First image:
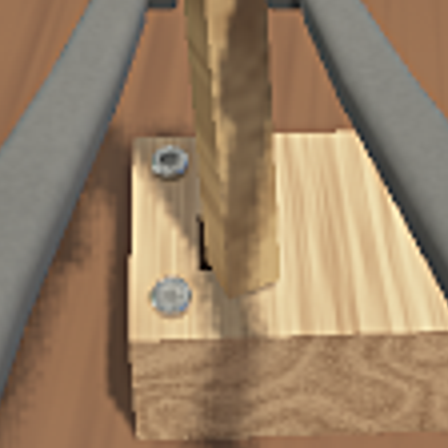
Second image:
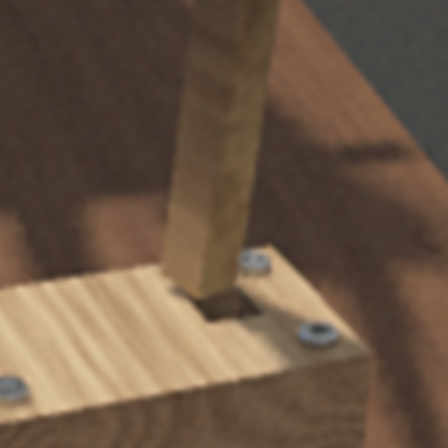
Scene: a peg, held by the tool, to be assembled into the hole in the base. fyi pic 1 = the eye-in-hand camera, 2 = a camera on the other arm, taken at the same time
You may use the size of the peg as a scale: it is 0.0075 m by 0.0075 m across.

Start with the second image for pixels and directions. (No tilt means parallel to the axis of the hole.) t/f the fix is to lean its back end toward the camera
false
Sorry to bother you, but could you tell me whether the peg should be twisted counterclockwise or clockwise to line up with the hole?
Clockwise
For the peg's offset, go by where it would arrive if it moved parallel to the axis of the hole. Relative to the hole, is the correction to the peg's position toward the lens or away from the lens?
Toward the lens
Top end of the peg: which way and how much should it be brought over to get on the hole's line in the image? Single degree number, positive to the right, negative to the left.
-5°
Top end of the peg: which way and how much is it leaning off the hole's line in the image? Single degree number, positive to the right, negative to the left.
5°
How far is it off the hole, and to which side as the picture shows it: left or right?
3.7 mm to the left
